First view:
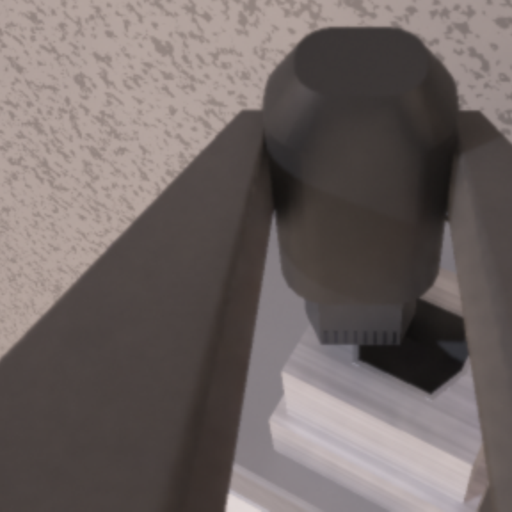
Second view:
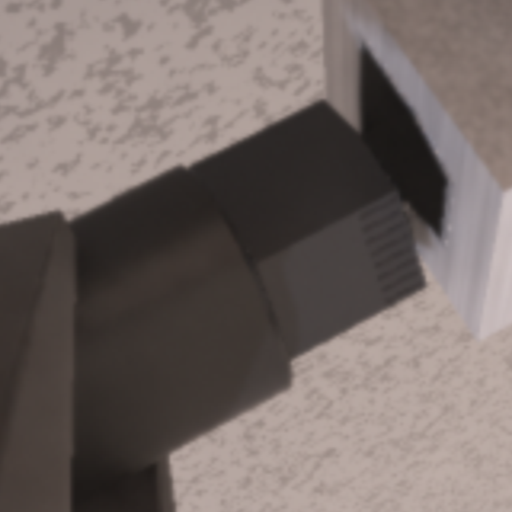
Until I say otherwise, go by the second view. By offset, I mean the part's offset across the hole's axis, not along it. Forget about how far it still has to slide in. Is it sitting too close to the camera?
No

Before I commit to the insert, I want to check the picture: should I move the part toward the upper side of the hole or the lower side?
Move it toward the upper side in the picture.

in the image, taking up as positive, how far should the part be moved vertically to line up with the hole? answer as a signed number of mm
+3.0 mm

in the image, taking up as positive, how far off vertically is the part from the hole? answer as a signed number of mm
-3.0 mm
